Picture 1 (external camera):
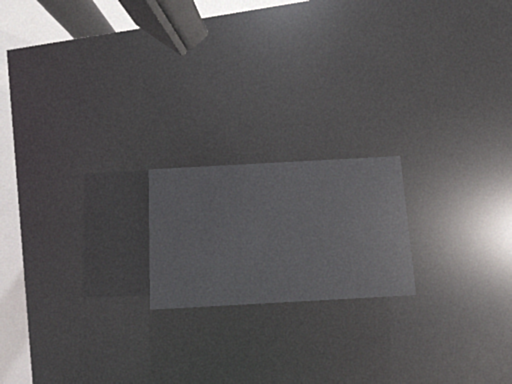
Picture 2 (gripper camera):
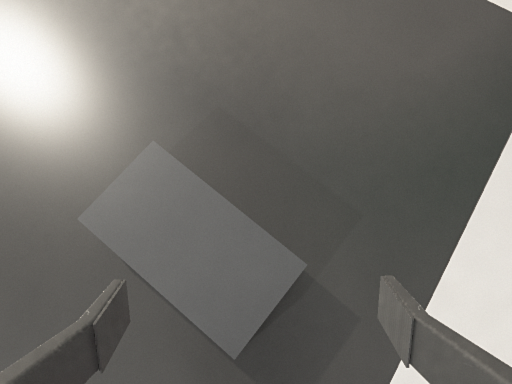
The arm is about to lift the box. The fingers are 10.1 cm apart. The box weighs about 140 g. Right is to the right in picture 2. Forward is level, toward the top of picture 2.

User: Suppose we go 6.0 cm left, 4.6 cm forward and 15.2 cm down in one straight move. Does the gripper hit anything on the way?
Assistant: Yes.
